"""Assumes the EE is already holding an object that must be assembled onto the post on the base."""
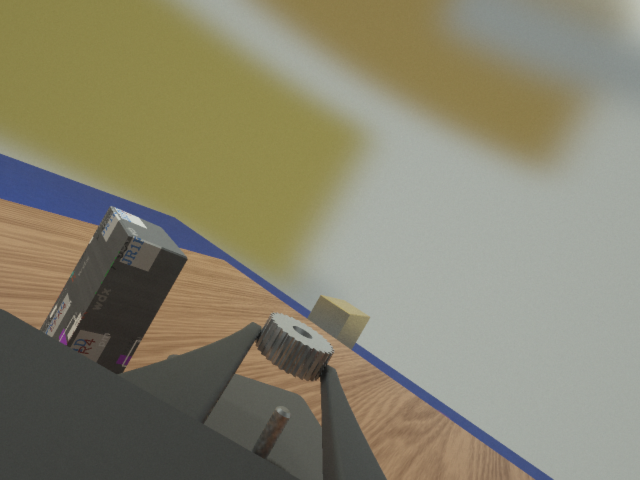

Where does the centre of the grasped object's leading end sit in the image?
[287, 358]
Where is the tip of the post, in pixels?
[285, 409]
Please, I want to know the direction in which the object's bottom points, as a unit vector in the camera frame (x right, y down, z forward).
[-0.50, 0.86, 0.03]
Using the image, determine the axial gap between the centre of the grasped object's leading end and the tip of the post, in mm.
18 mm
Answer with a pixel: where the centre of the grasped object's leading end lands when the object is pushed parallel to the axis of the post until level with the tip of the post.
[266, 395]
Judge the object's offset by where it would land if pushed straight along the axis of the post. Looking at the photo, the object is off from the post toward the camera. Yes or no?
No
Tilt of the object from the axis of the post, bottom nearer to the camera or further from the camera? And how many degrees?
further, 1 degree
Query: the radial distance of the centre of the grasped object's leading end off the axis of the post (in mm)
10 mm
